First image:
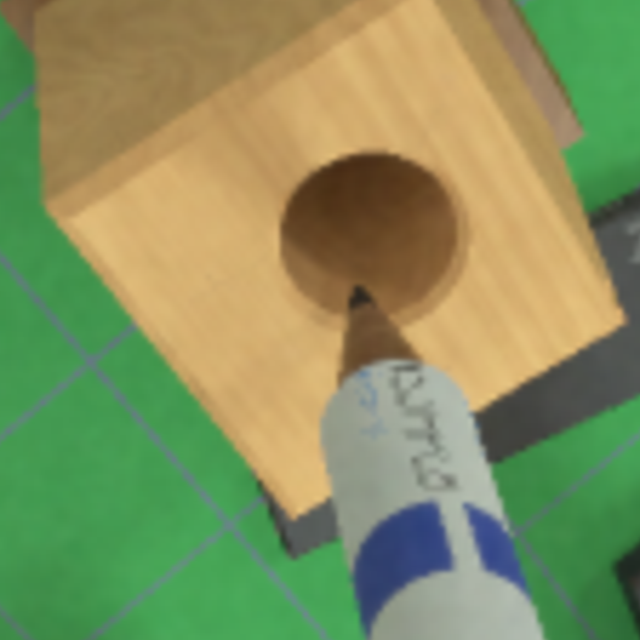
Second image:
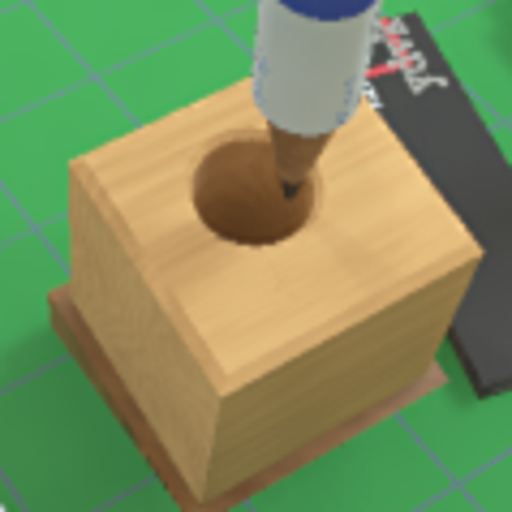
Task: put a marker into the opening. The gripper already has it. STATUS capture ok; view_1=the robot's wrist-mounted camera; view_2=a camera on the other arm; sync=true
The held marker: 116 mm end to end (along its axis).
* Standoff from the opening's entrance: 0.2 mm
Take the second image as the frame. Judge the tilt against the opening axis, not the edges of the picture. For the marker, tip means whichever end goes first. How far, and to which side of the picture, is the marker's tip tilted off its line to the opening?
2° to the right
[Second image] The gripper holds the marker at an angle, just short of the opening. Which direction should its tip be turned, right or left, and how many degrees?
Left, 2 degrees
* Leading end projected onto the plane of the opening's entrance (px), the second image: (289, 196)
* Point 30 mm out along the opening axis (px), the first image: (412, 414)
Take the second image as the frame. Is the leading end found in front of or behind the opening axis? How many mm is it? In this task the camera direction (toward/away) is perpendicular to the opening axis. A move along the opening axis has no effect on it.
In front, 0.3 mm
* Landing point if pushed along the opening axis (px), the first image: (357, 290)
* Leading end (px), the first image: (357, 291)
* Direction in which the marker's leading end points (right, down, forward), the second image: [-0.08, 0.51, 0.86]
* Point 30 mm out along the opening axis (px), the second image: (276, 60)
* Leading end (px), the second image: (289, 195)
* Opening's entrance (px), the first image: (370, 243)
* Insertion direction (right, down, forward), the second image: [-0.11, 0.50, 0.86]
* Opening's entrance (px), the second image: (253, 187)
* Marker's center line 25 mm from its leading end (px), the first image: (394, 426)
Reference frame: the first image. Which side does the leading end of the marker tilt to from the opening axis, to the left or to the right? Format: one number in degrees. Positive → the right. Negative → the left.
-1
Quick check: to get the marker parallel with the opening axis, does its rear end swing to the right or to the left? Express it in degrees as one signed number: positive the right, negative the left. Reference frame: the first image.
-1
